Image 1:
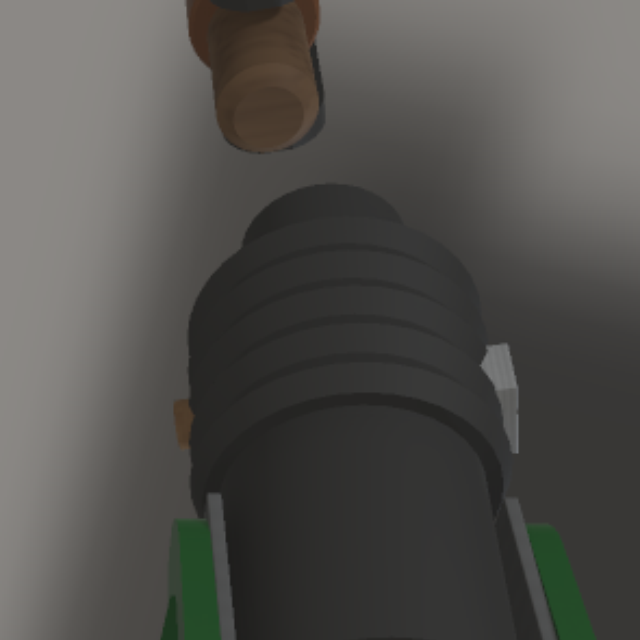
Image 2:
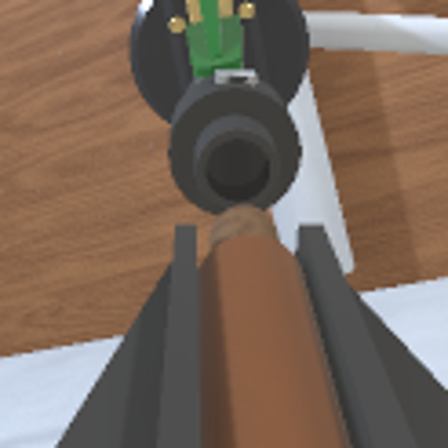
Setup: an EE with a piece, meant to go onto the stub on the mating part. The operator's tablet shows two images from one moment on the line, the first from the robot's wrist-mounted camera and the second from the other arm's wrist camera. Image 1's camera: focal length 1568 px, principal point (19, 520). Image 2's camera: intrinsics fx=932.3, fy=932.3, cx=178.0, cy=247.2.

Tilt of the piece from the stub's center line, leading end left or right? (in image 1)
right

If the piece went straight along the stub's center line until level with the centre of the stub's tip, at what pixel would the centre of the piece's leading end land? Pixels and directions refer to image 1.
(298, 111)

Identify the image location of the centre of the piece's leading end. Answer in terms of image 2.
(237, 170)

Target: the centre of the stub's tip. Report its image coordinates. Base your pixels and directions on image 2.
(243, 234)

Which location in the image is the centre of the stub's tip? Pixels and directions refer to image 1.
(268, 117)

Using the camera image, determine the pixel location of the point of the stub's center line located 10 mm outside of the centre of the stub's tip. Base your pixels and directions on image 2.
(240, 215)

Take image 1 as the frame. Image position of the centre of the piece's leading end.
(323, 250)

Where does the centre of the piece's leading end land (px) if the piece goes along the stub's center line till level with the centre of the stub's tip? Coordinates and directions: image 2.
(244, 215)

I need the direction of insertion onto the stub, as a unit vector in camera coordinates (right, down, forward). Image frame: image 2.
[-0.01, 0.37, -0.93]

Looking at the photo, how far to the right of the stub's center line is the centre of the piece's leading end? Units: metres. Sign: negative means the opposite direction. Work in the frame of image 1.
0.0036

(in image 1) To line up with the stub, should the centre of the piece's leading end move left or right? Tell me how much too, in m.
left, 0.0036 m

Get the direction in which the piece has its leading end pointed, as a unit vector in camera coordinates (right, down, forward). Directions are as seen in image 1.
[0.06, -0.74, 0.67]

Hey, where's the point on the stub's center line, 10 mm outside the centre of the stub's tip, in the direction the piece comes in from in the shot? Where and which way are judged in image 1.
(275, 165)

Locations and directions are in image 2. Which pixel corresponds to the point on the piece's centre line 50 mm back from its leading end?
(228, 120)

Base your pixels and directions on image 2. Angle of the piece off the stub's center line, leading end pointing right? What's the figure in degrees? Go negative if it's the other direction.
1

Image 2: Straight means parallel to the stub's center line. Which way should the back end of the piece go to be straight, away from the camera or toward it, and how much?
Toward the camera, 2 degrees.

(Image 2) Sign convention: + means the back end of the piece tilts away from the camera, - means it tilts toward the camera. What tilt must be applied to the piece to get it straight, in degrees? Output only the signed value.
-2
